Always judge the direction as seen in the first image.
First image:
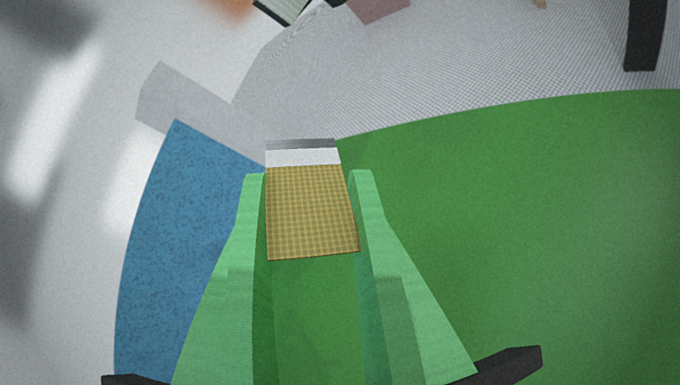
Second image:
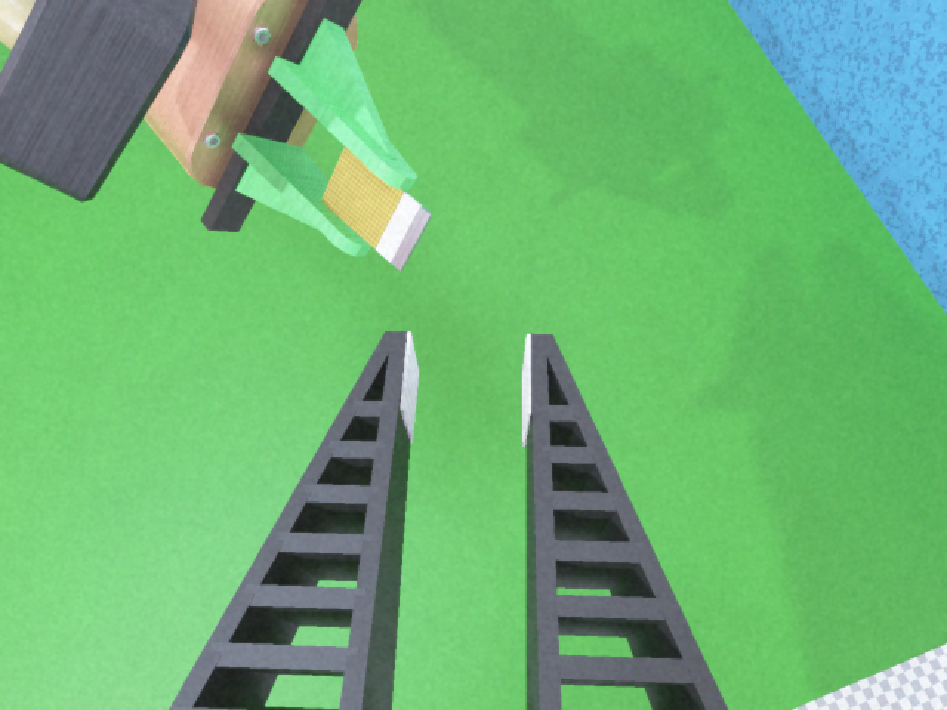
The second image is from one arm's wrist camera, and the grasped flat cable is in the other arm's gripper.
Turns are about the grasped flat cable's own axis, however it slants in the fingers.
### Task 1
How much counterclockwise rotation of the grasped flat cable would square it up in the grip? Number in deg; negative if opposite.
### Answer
4
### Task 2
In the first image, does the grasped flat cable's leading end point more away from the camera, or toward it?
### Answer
Away
